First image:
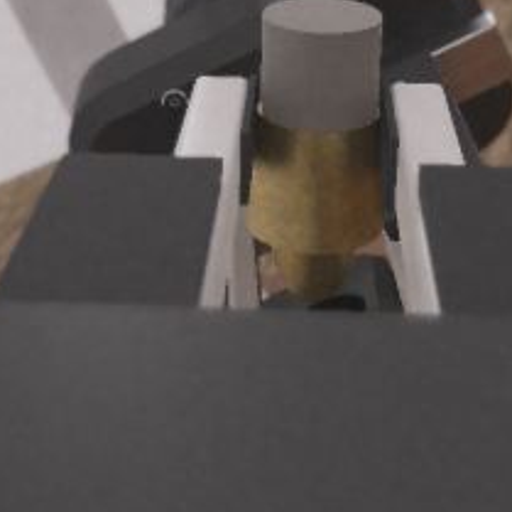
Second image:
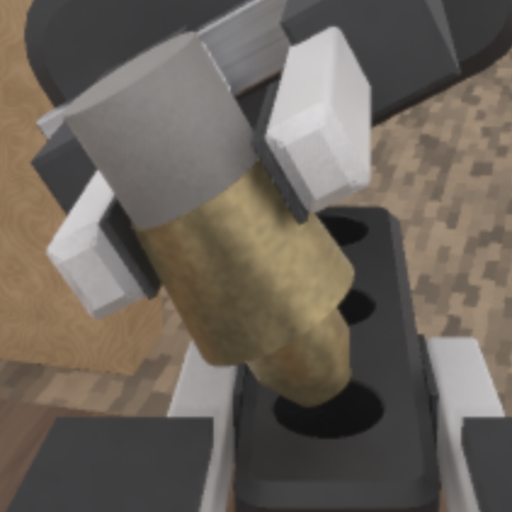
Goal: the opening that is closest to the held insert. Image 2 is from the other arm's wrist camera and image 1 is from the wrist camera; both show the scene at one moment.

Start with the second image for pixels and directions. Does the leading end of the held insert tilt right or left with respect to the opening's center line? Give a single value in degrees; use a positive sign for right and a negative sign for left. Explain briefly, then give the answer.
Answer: Leading end at (323, 387)
30 mm back along its center line: (191, 174)
If it were straight, that would be at (324, 144)
The difference has a component of 134.6 px left
At about 9.37 px/mm, that's 134.6 / 9.37 = 14.4 mm
Its tail end leans asin(14.4 / 30) = 29° that way, so its leading end points right
So: 29

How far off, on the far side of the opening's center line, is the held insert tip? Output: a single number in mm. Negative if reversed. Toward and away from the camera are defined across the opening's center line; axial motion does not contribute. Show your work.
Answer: The second image: leading end at (323, 387), opening at (328, 405)
The first image: leading end at (312, 288), opening at (323, 323)
Let g be the gap along the axis, d the offset away from the second image's camera, and s the offset to the right in the second image
s ≈ -0.5 mm
In the second image it looks 2.2 mm out along the axis: 0.84 g + 0.54 d = 2.2
In the first image it looks 5.1 mm out along the axis: 0.88 g - 0.46 d + 0.11 s = 5.1
Solving: g = 4.4 mm, d = -2.8 mm
So: -2.8
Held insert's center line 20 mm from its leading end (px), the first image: (317, 165)
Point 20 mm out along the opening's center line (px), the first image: (259, 213)
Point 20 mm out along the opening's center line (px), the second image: (328, 257)
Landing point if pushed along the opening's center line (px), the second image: (323, 418)
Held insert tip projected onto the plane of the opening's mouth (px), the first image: (325, 311)

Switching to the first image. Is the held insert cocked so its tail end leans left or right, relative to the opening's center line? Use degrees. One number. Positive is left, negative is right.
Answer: -27

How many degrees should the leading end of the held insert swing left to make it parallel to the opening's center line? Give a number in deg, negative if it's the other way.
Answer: -27
